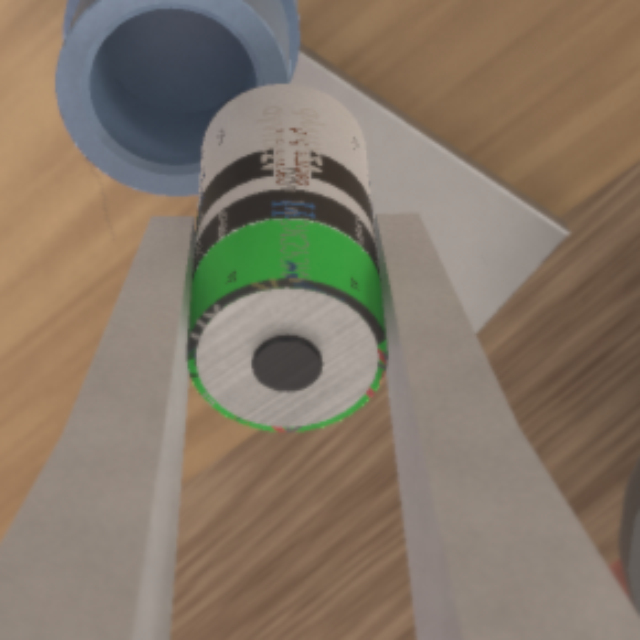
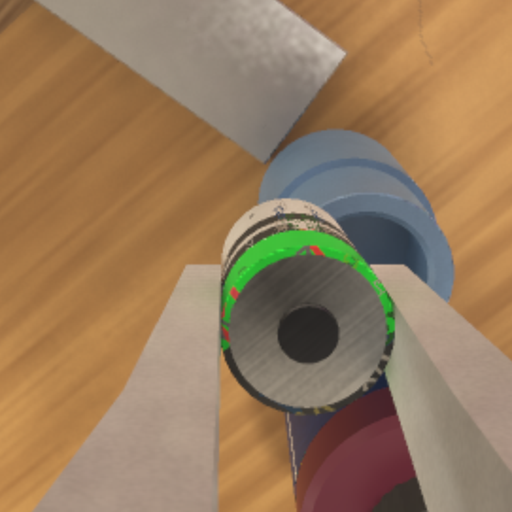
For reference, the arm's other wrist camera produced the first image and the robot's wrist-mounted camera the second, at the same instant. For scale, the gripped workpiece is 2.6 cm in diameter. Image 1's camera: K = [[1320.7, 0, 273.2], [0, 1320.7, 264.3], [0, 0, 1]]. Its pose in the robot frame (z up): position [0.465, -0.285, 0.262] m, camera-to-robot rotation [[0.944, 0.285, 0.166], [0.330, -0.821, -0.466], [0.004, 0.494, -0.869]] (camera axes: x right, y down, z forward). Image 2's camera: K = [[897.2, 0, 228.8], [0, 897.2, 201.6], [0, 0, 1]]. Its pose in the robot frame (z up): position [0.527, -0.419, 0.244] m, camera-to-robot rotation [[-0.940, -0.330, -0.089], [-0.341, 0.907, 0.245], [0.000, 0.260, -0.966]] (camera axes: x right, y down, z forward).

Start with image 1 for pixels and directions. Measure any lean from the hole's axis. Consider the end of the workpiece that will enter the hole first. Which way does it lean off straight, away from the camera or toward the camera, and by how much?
Toward the camera, 7°
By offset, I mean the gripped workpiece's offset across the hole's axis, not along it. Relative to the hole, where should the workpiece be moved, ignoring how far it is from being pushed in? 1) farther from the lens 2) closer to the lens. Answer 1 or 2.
2
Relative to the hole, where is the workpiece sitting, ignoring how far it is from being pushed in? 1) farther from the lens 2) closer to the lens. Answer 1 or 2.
1
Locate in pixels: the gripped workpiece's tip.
(283, 154)
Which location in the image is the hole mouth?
(173, 92)
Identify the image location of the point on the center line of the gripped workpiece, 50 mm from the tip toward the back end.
(287, 360)
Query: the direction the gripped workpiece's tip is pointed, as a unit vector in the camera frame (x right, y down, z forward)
[0.00, -0.60, 0.80]
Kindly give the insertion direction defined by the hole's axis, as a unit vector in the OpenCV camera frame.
[0.00, -0.49, 0.87]
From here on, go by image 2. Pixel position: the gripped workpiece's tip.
(285, 261)
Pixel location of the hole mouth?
(365, 278)
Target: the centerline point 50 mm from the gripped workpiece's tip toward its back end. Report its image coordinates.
(307, 332)
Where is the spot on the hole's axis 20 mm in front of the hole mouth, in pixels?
(380, 313)
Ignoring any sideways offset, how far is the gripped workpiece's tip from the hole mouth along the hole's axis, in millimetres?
9.4 mm
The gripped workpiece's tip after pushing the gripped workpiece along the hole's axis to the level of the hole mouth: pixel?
(283, 247)
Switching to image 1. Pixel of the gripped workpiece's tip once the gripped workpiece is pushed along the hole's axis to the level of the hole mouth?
(283, 130)
